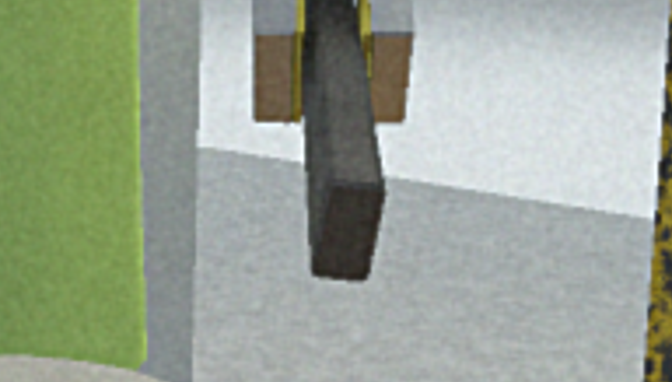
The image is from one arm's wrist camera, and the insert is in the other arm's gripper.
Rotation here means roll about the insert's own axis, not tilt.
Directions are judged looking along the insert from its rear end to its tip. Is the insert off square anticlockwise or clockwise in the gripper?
anticlockwise

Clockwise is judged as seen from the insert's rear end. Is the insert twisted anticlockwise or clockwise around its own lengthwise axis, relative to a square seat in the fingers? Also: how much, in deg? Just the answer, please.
anticlockwise, 8°

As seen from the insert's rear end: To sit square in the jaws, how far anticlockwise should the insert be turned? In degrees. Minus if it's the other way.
-8

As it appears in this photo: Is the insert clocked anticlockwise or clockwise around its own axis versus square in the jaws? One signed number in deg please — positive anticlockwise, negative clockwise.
-8
